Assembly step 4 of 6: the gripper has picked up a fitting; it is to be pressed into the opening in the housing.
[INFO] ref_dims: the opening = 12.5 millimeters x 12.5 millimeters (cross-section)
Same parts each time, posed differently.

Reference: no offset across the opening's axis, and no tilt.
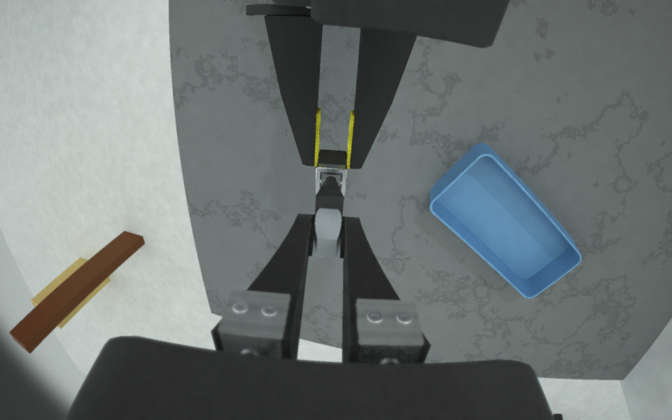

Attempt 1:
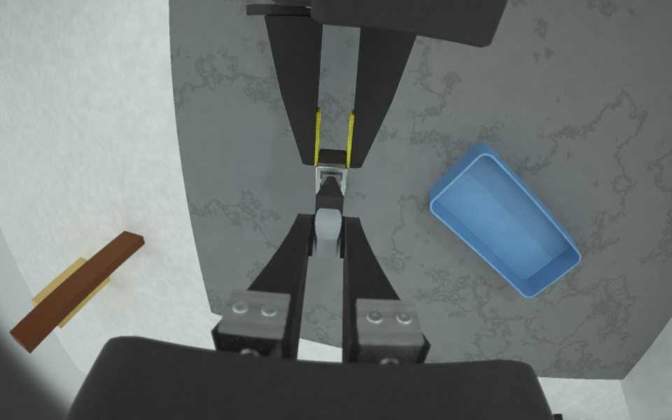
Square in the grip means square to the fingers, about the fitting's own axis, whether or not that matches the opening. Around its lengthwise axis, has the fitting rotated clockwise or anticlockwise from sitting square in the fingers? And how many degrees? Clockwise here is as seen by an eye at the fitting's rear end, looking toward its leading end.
0°
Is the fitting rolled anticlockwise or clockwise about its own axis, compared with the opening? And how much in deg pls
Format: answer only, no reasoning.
0°
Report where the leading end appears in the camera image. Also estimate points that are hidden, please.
(330, 182)
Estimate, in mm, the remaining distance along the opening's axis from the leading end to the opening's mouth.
1.2 mm

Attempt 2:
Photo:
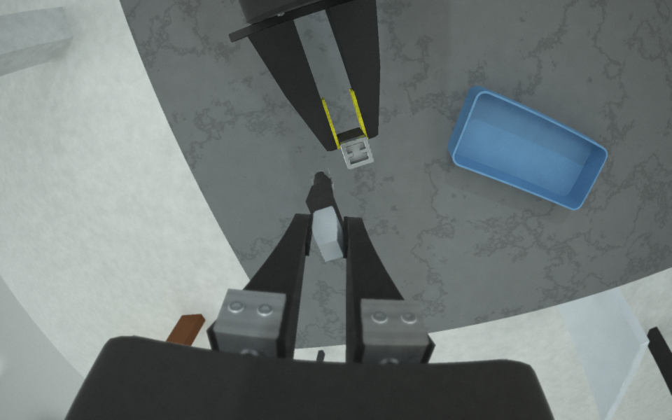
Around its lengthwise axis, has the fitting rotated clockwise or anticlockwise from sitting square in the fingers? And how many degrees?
22° anticlockwise
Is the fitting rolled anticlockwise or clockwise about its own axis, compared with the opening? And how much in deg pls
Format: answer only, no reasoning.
1° anticlockwise
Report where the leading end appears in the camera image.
(321, 177)
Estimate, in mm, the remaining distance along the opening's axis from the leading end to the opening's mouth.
24.3 mm

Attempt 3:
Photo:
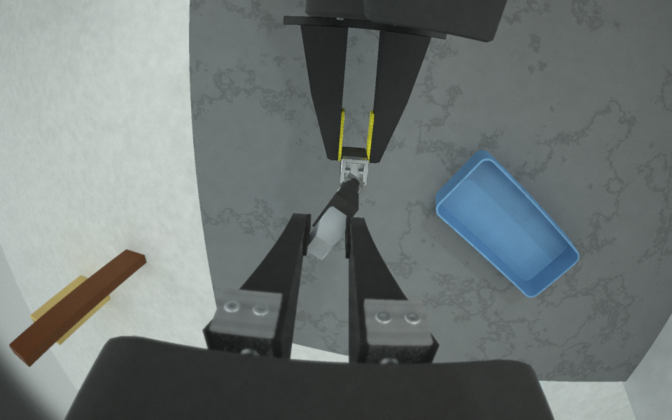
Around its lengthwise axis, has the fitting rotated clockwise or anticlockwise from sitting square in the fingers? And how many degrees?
28° clockwise
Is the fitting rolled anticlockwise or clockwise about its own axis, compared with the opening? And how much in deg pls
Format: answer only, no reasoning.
29° clockwise
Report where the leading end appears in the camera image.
(352, 183)
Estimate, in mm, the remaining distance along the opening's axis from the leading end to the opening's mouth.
30.1 mm

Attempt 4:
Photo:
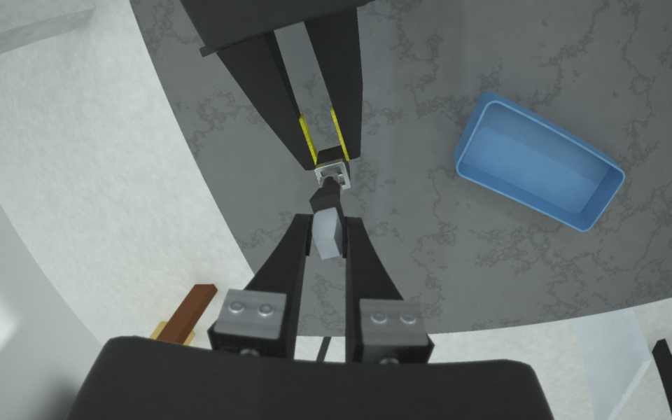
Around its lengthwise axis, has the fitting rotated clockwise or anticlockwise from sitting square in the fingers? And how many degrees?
20° anticlockwise
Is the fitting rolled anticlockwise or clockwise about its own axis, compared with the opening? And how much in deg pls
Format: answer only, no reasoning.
0°
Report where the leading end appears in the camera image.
(331, 182)
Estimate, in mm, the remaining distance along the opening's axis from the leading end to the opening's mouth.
6.8 mm

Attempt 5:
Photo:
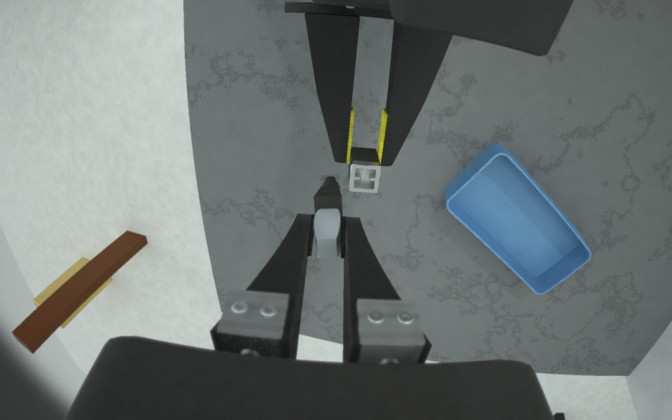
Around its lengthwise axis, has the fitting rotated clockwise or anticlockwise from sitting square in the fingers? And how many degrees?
7° anticlockwise
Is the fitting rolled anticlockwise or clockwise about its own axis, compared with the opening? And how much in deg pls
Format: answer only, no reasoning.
7° anticlockwise
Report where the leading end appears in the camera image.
(331, 182)
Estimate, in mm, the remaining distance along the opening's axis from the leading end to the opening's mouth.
5.0 mm
